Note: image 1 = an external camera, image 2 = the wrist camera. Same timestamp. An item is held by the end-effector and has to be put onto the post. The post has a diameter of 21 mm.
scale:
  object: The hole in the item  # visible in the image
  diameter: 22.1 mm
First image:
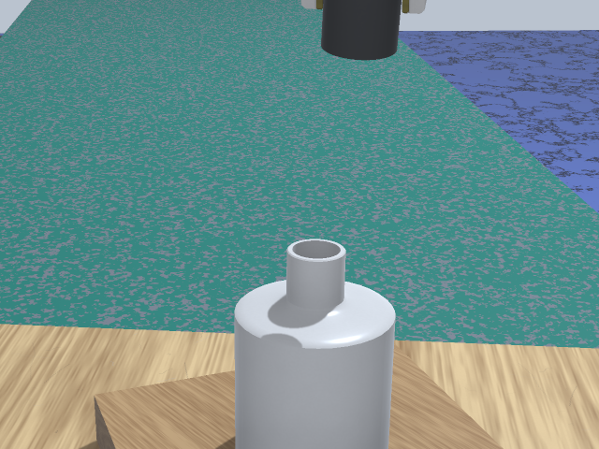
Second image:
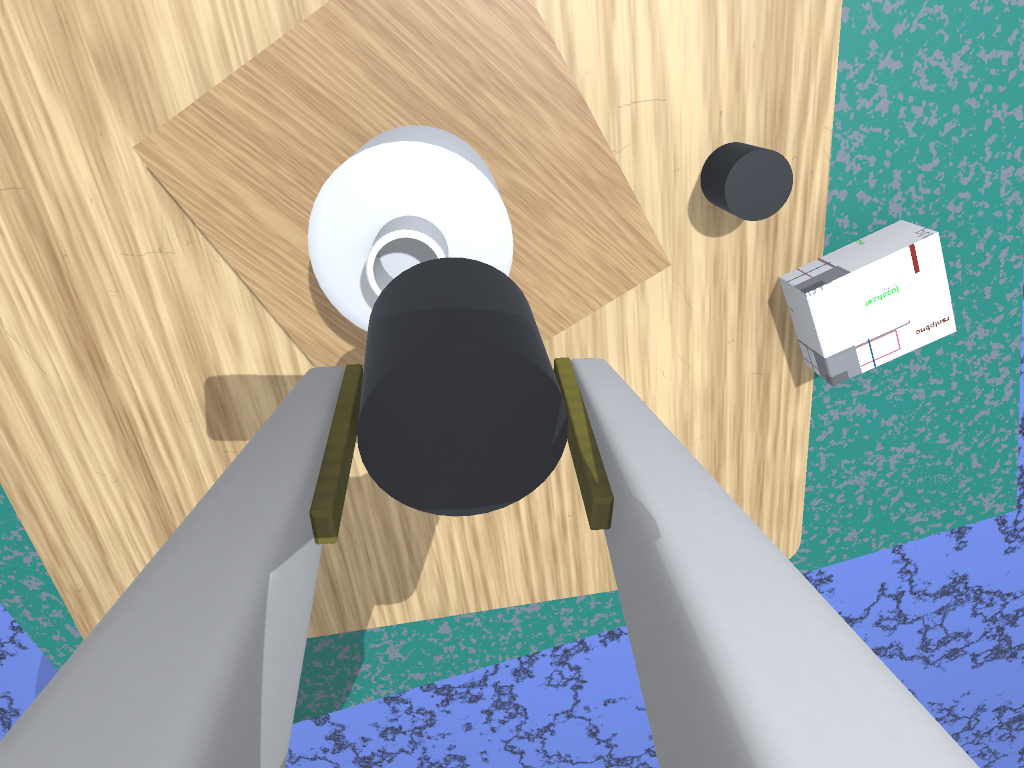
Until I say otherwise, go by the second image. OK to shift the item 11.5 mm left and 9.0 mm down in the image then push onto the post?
Not yet. Swing the item's rear end 3 degrees left and 7 degrees up in the image, pivoting on its leading end. Then make that move, and slide it straight on.

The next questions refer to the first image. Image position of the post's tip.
(316, 249)

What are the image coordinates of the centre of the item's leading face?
(358, 47)

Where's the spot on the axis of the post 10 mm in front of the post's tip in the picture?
(317, 222)

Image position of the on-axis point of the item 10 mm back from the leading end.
(361, 18)

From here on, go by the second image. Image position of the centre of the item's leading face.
(452, 334)

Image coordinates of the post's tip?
(407, 271)

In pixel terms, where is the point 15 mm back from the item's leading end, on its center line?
(458, 385)

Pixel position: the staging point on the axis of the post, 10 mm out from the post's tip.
(405, 282)

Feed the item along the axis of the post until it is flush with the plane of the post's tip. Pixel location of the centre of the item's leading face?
(451, 235)

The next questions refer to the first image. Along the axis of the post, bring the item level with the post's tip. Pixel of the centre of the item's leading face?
(351, 242)

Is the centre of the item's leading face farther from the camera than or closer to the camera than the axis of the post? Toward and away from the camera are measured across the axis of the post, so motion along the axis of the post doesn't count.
farther

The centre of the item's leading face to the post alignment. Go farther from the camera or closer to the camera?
closer

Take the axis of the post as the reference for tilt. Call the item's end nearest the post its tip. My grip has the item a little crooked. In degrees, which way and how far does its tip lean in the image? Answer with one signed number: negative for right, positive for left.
2°

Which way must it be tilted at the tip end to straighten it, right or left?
right

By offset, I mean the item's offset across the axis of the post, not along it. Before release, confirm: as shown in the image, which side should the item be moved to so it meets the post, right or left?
Left
